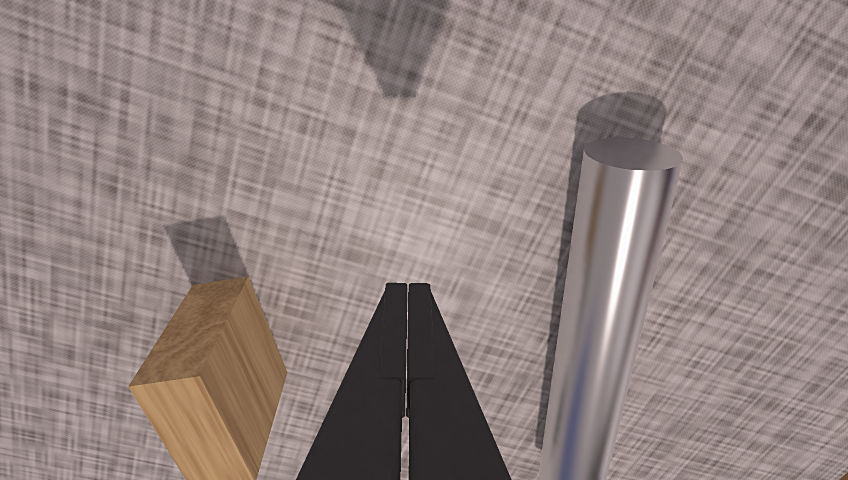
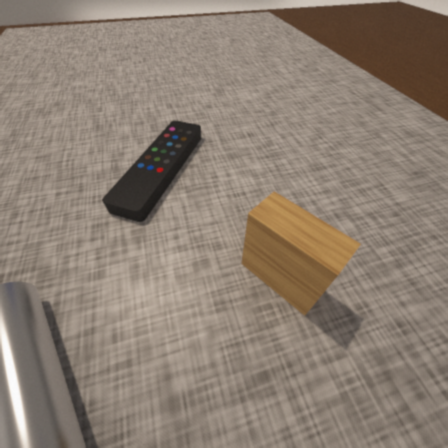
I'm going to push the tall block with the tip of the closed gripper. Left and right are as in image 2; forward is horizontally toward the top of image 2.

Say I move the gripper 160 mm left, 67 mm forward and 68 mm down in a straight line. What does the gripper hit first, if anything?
The solid steel rod
